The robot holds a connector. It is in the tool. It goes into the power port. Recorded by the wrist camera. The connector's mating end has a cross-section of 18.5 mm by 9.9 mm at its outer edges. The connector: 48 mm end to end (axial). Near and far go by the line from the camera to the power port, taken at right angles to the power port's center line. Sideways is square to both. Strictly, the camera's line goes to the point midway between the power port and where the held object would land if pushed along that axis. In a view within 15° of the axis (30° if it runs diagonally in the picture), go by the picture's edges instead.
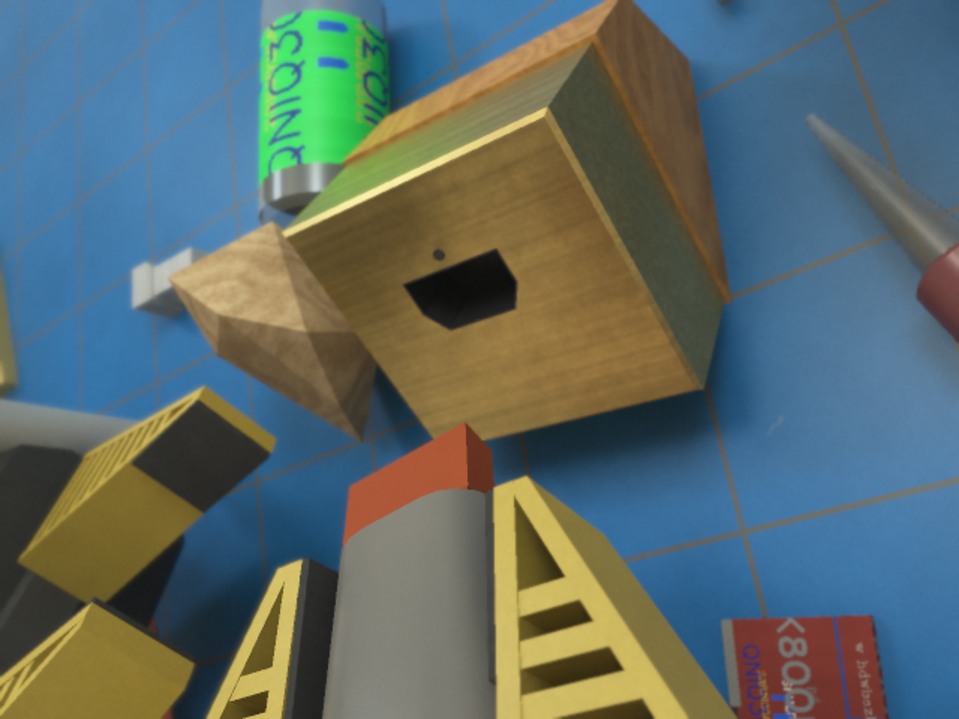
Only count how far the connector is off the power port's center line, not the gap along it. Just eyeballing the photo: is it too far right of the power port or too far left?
It's too far right.
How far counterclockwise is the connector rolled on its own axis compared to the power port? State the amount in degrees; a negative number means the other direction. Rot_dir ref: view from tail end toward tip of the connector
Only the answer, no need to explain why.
+2
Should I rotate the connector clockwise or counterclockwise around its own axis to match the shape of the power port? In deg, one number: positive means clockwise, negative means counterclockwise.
+2
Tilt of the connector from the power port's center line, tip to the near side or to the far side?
far side
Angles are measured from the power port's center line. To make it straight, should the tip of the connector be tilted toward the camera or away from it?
The tip should be tilted 13° toward the camera.
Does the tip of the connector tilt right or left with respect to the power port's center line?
left
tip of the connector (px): [428, 476]
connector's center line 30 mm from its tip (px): [426, 674]
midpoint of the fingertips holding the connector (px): [436, 552]
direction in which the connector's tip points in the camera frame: [-0.04, -0.58, 0.81]
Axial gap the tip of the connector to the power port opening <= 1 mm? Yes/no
no
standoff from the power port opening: 38.3 mm
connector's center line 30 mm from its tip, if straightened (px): [324, 672]
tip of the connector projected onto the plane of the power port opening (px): [516, 311]
